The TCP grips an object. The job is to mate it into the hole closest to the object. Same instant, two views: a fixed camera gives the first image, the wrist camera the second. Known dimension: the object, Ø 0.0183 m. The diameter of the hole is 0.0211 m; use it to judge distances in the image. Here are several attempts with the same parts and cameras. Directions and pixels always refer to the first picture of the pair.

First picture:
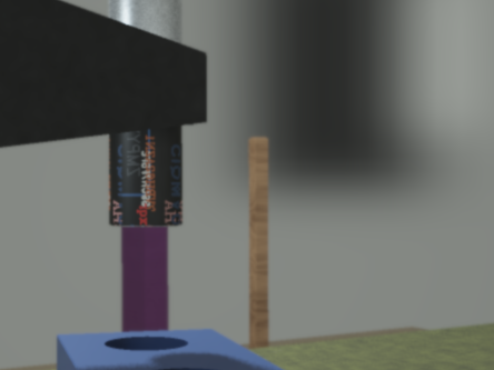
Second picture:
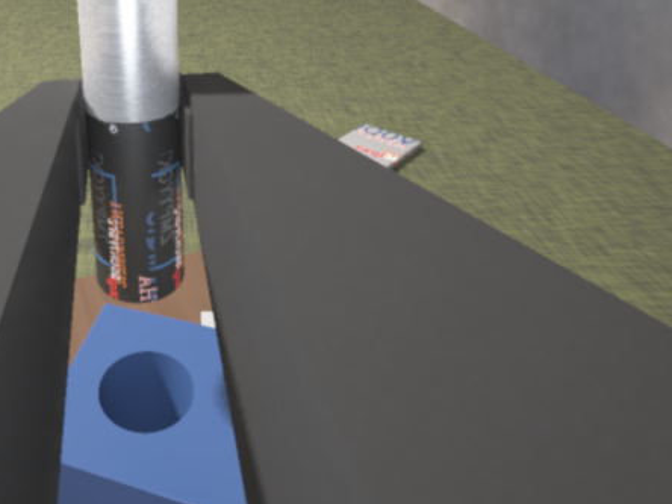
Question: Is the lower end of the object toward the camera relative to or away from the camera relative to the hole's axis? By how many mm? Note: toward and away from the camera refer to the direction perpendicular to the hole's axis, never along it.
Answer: 0.0 mm

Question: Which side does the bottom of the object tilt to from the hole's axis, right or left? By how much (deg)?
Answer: 0°

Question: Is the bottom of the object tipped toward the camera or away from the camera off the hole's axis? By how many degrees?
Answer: 0°
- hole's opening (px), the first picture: (146, 343)
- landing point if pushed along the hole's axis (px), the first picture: (146, 343)

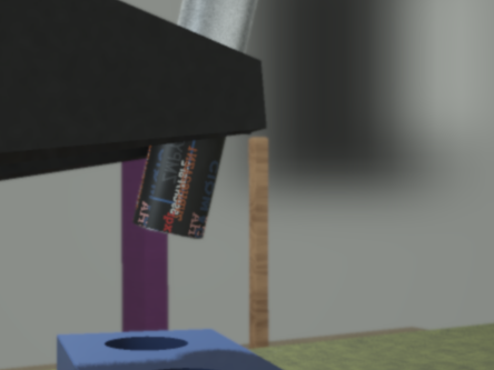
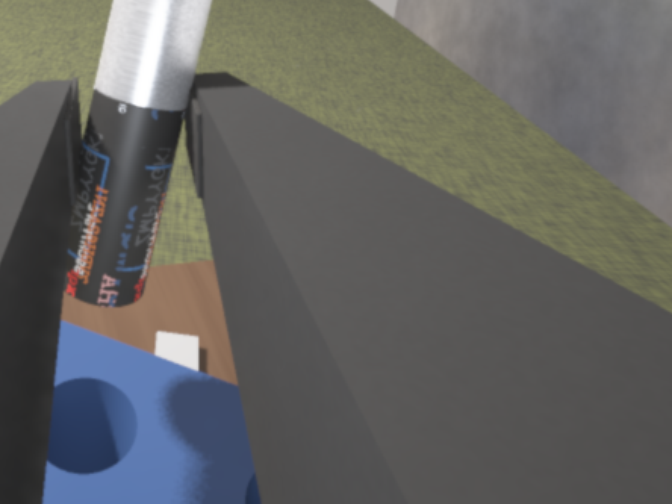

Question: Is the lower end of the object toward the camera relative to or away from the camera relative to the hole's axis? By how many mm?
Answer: 2.9 mm away

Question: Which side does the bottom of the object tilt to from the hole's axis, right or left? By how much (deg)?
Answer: 13° left

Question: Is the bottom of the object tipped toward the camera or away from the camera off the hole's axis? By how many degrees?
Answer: 1° away
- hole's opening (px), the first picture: (146, 343)
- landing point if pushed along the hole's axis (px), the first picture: (167, 341)

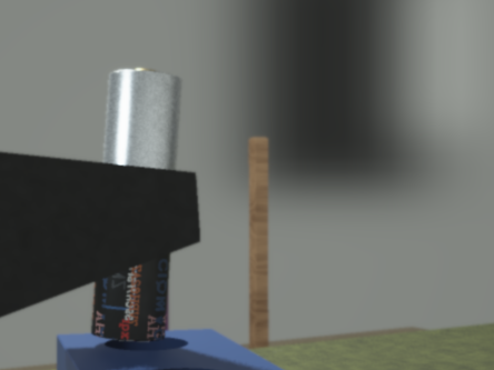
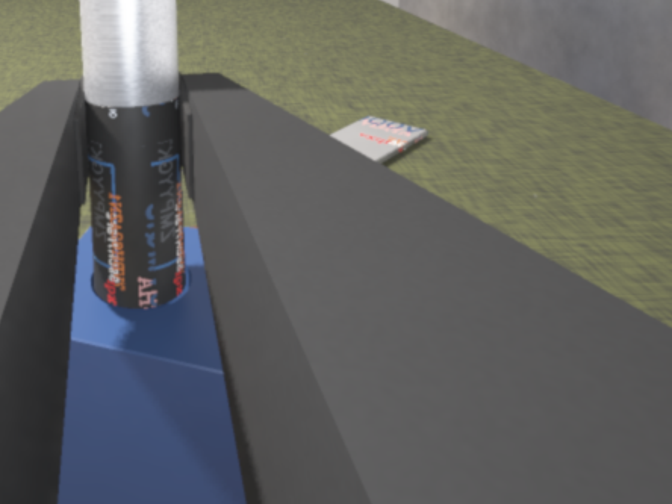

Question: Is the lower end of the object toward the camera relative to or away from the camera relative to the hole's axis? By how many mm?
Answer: 2.5 mm toward

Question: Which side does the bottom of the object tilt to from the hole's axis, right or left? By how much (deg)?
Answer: 4° left

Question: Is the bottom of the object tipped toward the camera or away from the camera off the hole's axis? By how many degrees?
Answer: 2° toward
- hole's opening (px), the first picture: (146, 343)
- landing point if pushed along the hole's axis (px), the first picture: (127, 345)

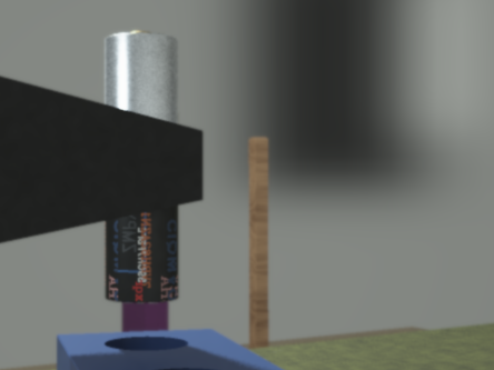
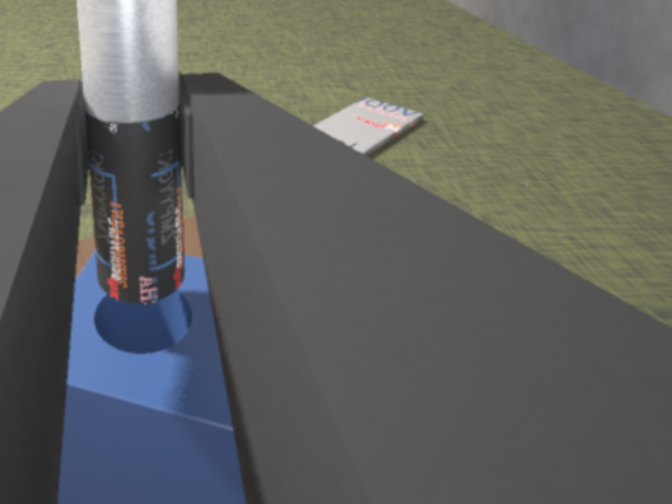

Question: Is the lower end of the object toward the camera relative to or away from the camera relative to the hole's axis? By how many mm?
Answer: 0.7 mm toward

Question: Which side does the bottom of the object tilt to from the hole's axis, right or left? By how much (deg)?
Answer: 0°

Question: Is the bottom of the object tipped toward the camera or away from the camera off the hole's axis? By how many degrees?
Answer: 0°
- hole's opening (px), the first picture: (146, 343)
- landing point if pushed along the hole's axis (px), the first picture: (142, 343)

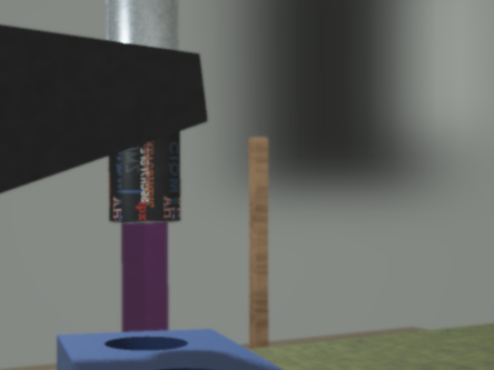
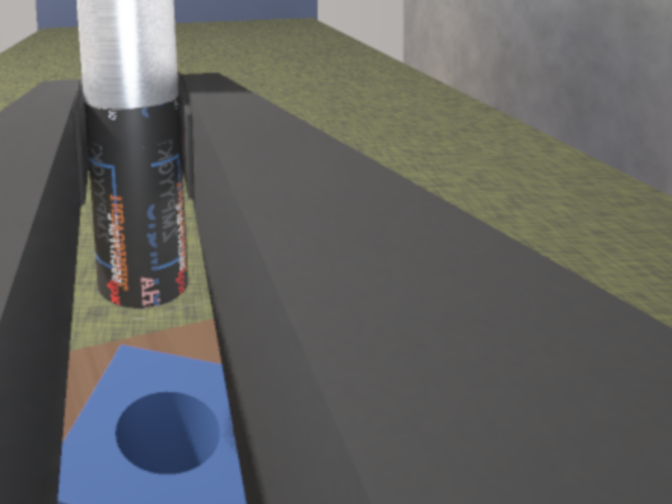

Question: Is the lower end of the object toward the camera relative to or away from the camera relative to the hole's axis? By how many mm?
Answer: 4.0 mm away

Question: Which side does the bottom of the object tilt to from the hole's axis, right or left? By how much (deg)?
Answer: 0°

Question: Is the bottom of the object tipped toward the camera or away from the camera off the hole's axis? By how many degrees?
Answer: 1° toward
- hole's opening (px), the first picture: (146, 343)
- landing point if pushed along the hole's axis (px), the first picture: (145, 340)

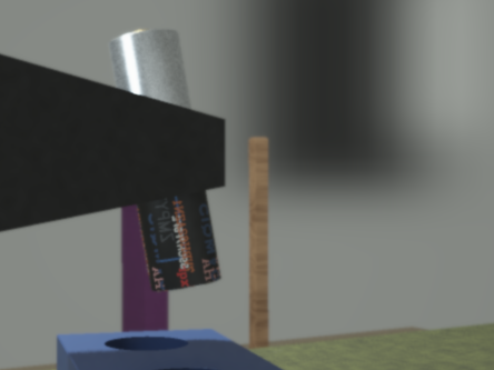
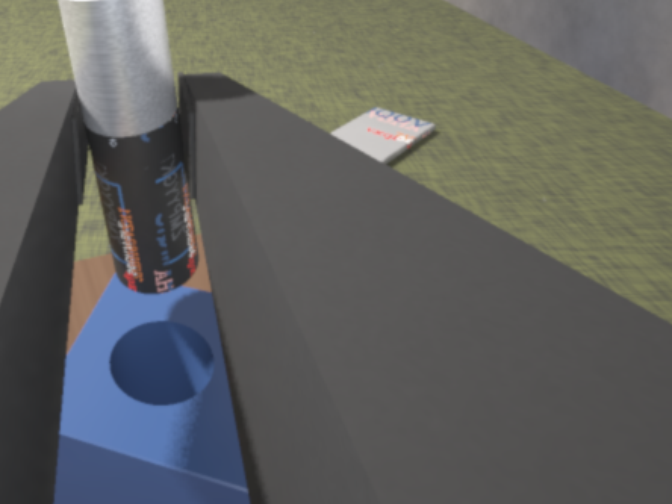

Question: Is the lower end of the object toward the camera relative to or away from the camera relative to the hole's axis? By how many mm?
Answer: 6.5 mm away

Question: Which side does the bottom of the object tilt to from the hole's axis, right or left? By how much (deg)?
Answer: 10° right

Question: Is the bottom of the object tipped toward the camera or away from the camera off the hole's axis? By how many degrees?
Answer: 1° toward
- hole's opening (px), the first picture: (146, 343)
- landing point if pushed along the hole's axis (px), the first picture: (186, 338)
